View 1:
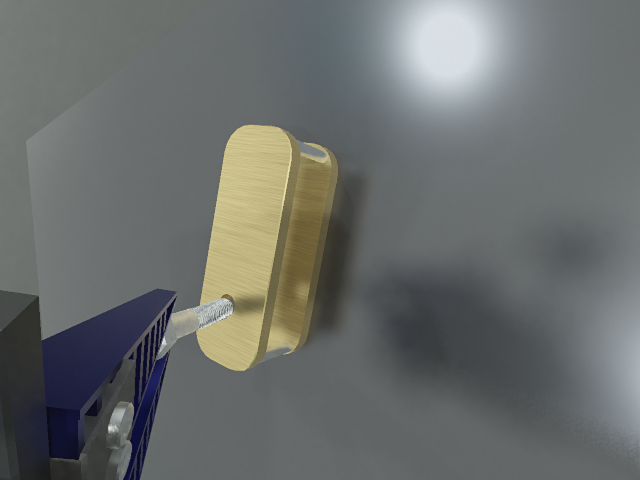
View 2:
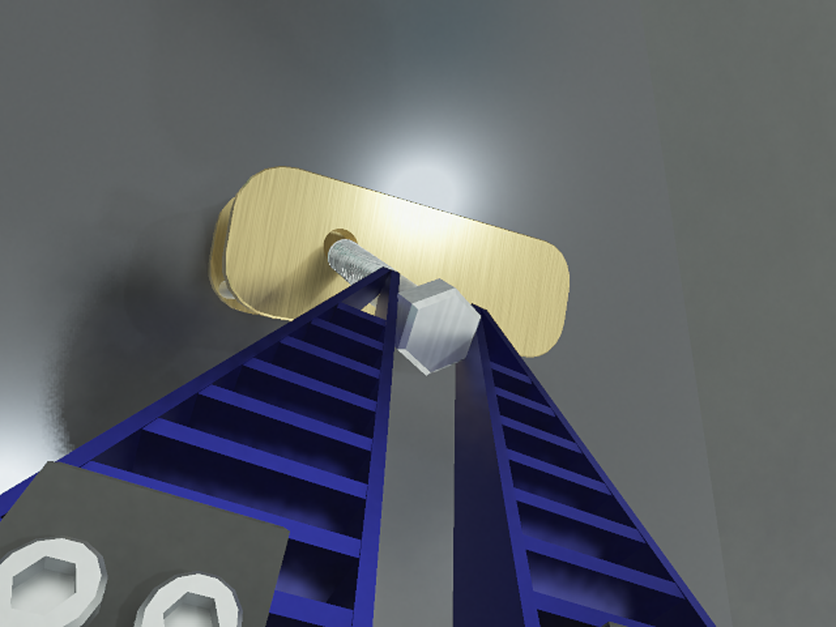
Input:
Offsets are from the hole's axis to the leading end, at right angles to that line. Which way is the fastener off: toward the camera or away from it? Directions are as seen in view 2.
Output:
Toward the camera, 1.1 mm.

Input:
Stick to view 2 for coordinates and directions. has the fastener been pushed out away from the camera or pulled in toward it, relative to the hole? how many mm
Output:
pulled in toward the camera, 1.1 mm

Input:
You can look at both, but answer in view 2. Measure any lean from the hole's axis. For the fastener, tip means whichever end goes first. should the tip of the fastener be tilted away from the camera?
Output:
no

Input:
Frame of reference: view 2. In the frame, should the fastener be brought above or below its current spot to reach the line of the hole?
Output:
Above

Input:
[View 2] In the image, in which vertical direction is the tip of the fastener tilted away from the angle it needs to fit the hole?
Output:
Up

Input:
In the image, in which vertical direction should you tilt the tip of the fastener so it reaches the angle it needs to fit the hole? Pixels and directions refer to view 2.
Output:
Down

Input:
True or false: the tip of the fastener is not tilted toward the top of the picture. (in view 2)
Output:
False
